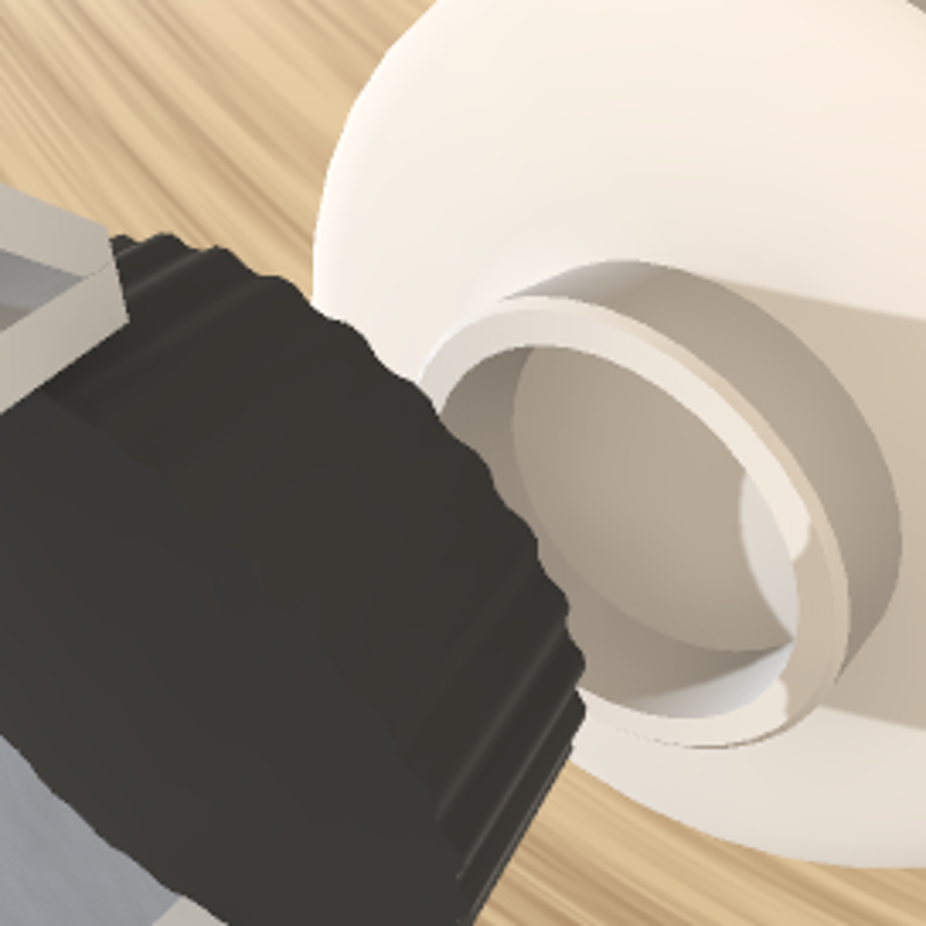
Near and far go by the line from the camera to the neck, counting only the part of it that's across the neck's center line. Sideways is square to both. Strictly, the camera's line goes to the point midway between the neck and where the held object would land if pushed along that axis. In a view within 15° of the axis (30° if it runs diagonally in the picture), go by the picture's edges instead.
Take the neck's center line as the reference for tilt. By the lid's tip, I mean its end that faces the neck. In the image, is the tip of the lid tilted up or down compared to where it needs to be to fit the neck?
up

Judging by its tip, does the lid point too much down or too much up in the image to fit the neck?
up

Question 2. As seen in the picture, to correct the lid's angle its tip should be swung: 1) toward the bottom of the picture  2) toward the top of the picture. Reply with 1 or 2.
1

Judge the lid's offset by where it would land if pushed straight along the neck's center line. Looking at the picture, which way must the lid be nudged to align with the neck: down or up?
Down

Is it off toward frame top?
Yes

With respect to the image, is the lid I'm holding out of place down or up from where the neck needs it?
up

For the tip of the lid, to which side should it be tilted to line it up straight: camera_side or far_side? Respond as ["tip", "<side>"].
["tip", "camera_side"]

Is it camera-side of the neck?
No.

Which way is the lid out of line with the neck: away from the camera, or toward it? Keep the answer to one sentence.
It is out of line away from the camera.

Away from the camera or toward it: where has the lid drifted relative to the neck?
Away from it
